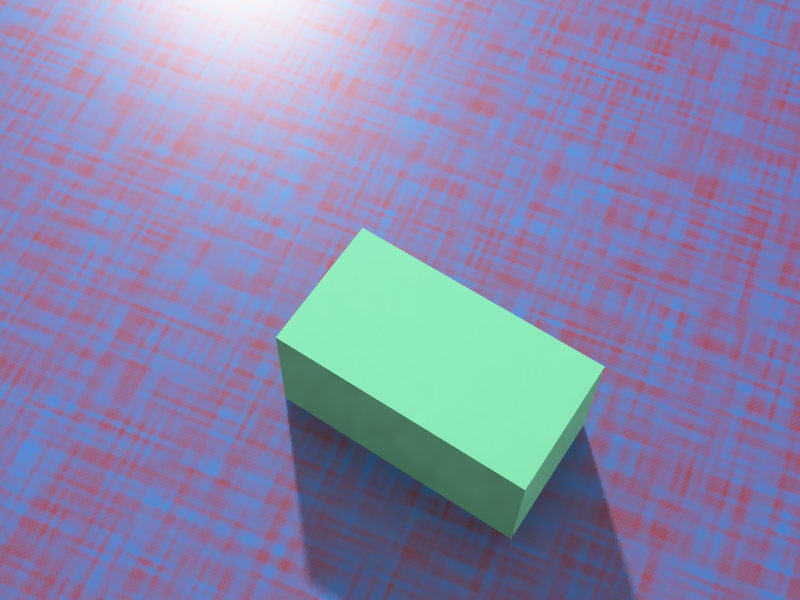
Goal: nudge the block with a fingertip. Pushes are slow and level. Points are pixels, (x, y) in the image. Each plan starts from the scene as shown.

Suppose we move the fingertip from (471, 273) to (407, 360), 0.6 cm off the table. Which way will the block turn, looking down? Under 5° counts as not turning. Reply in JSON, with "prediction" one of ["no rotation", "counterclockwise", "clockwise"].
{"prediction": "counterclockwise"}

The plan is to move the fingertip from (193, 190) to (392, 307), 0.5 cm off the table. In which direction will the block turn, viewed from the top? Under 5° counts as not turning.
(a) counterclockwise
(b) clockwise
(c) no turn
b

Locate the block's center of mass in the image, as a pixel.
(436, 383)

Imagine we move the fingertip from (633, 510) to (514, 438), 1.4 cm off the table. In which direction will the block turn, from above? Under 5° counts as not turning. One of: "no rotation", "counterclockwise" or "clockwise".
no rotation

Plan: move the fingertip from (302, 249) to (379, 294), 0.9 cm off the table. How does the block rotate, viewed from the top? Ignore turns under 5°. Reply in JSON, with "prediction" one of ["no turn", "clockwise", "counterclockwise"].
{"prediction": "clockwise"}

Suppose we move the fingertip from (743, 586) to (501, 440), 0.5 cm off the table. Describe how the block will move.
It slides along with almost no turn.

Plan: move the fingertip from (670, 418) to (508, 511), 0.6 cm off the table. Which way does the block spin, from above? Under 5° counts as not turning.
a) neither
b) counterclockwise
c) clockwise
c

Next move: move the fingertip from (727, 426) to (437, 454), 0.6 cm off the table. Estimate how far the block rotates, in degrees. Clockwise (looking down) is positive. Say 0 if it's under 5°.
22

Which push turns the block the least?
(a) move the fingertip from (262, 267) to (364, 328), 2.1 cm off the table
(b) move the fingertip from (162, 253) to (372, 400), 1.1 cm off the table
(a)
